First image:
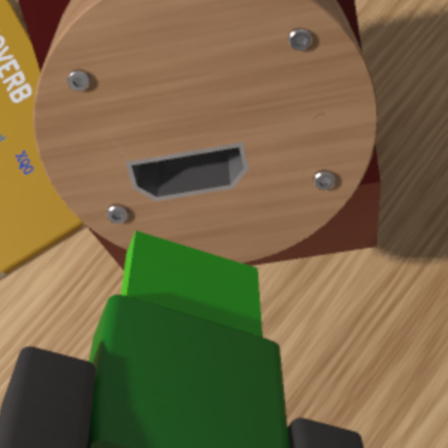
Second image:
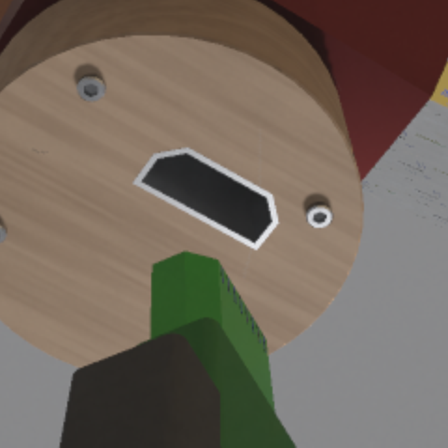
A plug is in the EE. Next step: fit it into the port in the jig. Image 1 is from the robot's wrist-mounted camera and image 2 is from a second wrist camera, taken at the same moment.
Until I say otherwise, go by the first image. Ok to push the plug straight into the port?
Not yet. Turn the plug 31 degrees counterclockwise, as seen from its tail end. Then push it straight in.
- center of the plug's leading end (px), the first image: (189,266)
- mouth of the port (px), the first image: (189,173)
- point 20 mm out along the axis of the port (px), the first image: (188,233)
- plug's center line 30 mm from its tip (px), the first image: (183,405)
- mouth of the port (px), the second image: (212,194)
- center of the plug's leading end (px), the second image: (215,309)
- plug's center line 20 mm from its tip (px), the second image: (221,419)
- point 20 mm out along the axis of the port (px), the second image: (214,269)
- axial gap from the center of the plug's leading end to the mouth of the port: 29 mm
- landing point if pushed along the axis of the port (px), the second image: (212,193)
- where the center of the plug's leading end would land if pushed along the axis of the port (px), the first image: (189,174)

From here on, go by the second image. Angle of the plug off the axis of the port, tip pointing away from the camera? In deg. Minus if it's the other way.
-1
